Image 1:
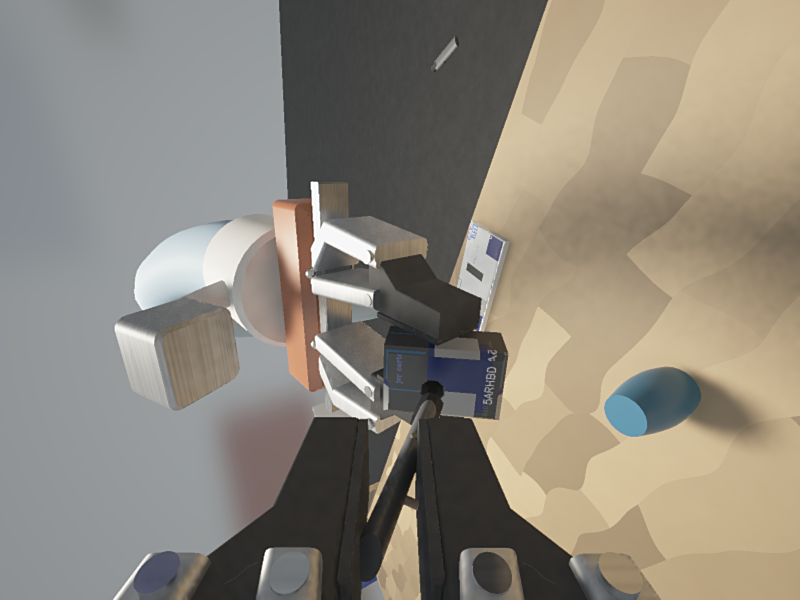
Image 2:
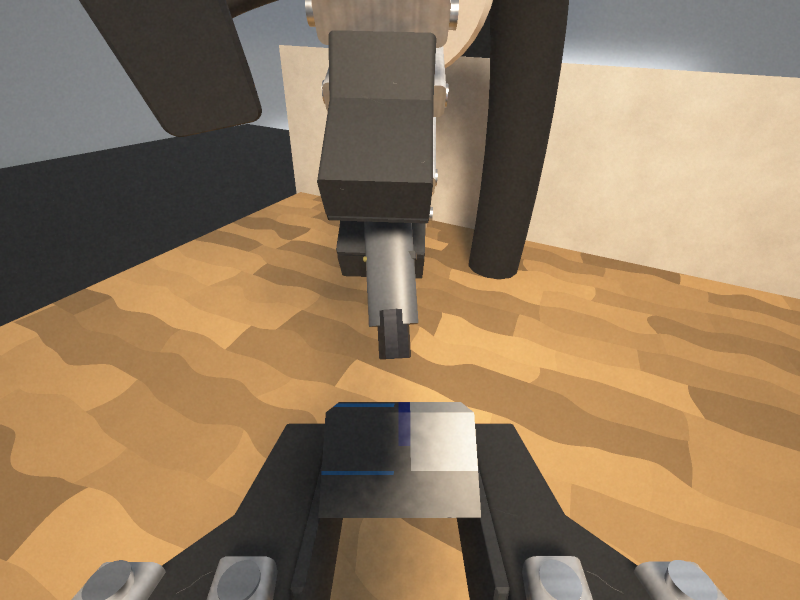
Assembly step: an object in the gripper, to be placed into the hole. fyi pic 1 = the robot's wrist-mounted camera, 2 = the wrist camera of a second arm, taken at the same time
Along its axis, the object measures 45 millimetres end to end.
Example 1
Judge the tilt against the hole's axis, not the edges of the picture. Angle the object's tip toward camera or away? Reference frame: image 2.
toward

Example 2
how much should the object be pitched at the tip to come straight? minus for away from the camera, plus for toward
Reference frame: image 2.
+11°

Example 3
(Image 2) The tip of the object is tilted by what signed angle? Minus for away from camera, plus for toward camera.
-11°

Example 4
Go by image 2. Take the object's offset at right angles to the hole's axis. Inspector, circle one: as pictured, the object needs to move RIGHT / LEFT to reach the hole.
Right

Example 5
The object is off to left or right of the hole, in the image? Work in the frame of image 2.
Left

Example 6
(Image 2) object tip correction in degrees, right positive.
-3

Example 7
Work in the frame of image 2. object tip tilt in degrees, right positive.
3

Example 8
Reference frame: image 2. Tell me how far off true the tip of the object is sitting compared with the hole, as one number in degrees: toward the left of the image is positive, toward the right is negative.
-3°
